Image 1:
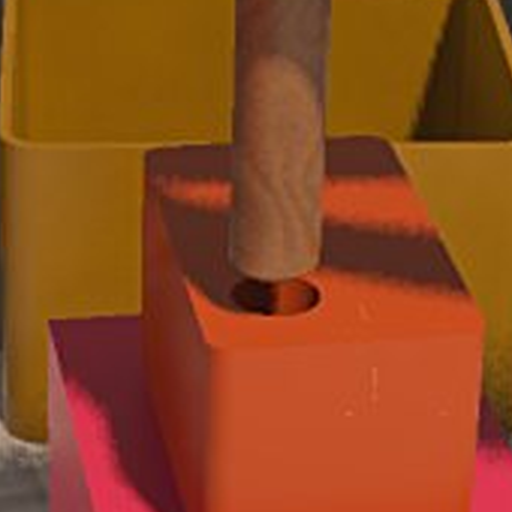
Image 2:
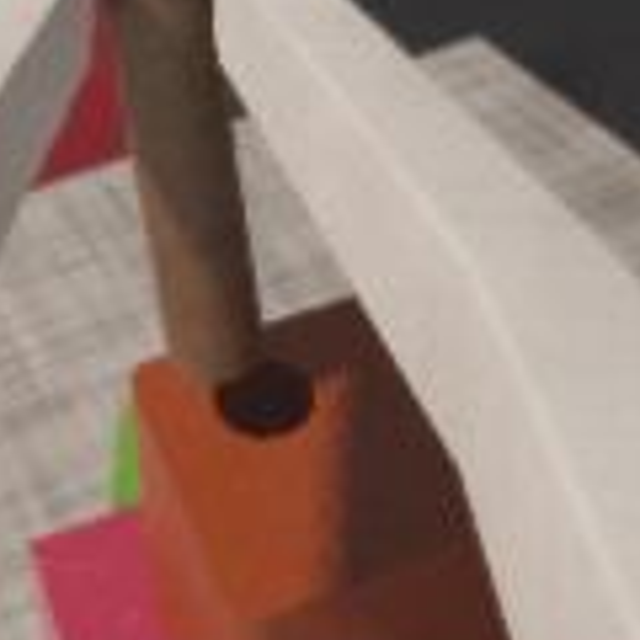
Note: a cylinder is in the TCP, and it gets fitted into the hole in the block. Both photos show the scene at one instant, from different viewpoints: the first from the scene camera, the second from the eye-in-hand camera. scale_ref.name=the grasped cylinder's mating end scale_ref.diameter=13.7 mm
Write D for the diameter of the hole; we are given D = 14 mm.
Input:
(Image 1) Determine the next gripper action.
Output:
Swing the cylinder's top 4° to the far side, pivoting on its lower end. Move the cylinder 0.006 m to the far side. Then guide it straight in.

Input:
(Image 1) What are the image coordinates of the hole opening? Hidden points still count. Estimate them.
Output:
(275, 295)

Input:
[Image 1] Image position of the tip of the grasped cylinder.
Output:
(274, 263)

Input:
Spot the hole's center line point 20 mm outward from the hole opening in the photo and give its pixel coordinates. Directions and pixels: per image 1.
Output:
(279, 177)

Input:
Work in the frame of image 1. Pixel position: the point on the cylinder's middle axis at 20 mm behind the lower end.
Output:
(278, 147)

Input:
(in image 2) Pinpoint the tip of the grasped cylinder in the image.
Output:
(216, 352)

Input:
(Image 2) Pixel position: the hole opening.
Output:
(264, 398)

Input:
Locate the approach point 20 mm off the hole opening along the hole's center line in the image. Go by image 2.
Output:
(254, 276)

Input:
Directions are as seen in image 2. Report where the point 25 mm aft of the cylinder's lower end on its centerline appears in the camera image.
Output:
(191, 197)

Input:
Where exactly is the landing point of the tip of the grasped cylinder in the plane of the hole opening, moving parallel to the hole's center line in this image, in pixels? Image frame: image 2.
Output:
(221, 402)

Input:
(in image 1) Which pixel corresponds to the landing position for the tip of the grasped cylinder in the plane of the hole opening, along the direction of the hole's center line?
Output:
(272, 313)
